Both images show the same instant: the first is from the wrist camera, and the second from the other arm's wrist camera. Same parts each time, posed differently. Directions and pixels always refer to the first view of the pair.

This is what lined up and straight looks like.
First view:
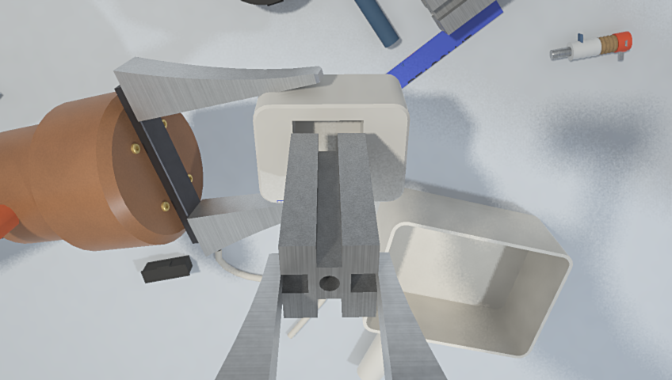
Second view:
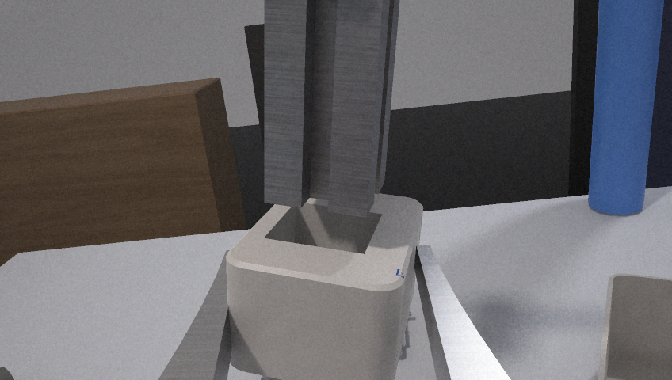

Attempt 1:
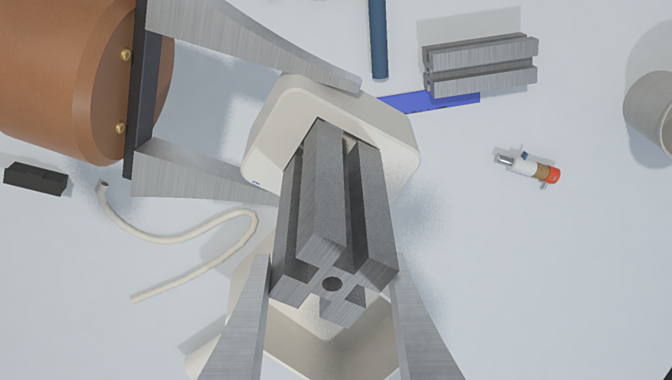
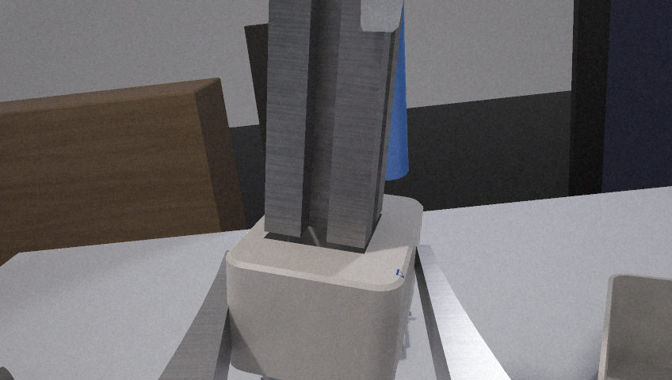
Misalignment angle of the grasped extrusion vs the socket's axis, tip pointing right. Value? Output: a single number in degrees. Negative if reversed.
0
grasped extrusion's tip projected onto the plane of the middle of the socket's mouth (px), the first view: (331, 160)

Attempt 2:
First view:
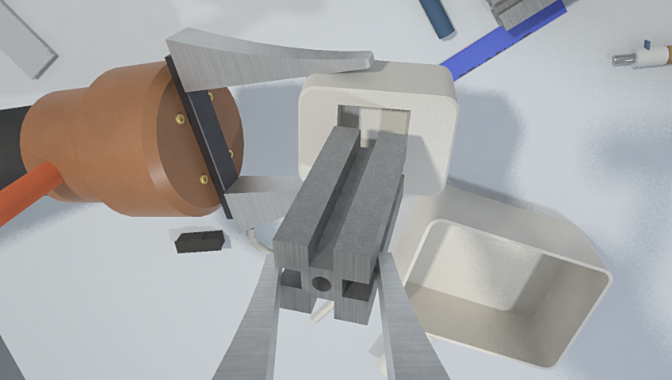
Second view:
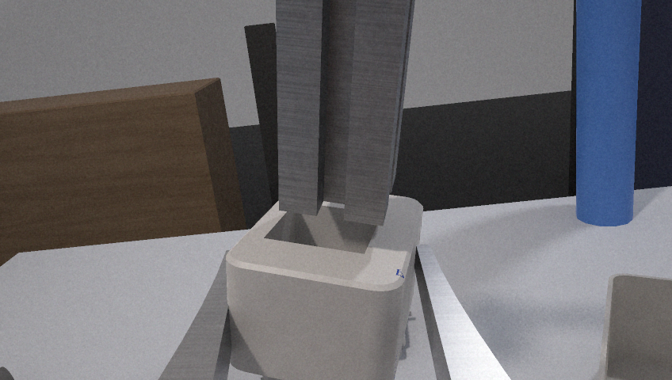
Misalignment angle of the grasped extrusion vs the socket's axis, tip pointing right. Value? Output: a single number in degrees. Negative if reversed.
9
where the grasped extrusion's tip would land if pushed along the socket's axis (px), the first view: (370, 147)
